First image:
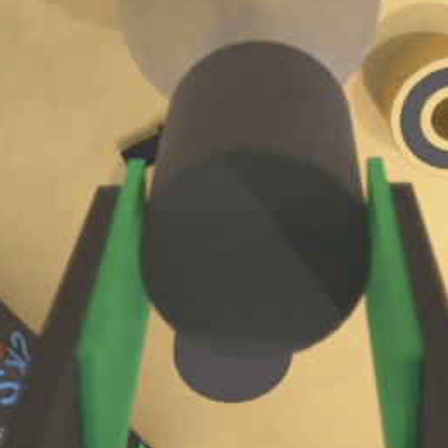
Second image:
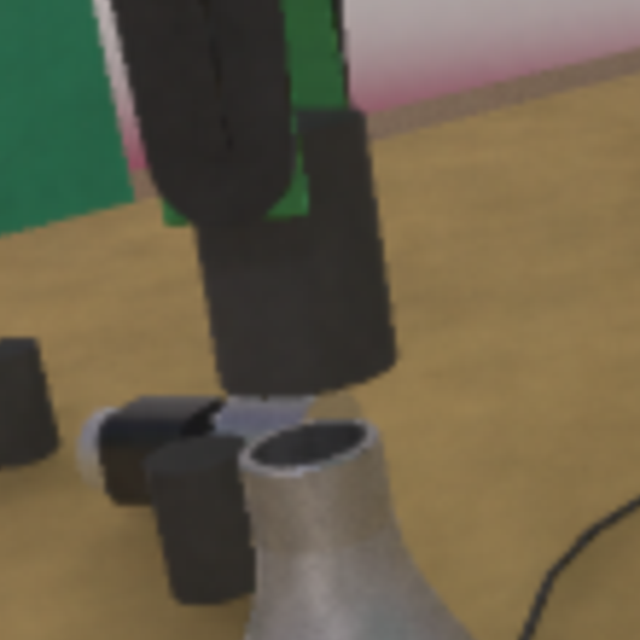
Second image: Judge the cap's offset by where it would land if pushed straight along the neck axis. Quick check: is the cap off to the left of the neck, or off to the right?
It's off to the right.
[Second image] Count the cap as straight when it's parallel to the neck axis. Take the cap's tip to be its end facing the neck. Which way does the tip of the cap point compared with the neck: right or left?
Left
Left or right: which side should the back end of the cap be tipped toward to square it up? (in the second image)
Left
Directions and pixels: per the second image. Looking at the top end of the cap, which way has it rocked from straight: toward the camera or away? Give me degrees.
Away from the camera, 1.9°
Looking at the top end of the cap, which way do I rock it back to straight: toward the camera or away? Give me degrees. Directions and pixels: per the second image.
Toward the camera, 1.9°
